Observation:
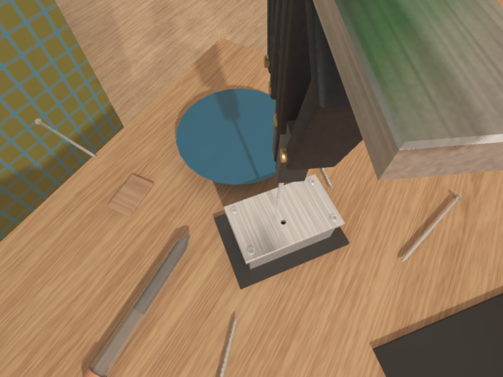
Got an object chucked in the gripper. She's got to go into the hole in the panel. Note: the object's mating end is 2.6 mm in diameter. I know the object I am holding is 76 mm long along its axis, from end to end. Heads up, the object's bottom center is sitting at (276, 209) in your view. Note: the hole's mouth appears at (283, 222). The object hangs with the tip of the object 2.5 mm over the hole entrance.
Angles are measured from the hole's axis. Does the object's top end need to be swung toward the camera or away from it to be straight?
The top end needs to be swung away from the camera.
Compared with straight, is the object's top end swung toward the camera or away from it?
The top end is swung toward the camera.
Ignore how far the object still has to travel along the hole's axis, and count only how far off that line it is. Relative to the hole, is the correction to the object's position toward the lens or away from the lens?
Toward the lens
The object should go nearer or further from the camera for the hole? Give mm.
Nearer, 6.8 mm.
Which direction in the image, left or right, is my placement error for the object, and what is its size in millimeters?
Left, 5.5 mm
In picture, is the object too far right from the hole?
No
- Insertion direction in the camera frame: [0.00, 0.50, 0.86]
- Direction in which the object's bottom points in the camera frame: [0.02, 0.43, 0.90]
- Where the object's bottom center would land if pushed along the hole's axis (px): (276, 211)
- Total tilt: 4°
